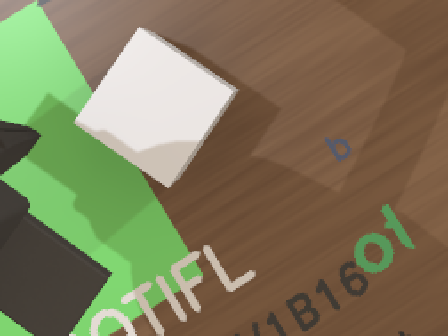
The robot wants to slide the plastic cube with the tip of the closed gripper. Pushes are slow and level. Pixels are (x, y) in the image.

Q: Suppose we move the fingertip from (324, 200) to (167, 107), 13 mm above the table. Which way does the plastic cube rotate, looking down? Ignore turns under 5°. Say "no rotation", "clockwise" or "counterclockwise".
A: no rotation
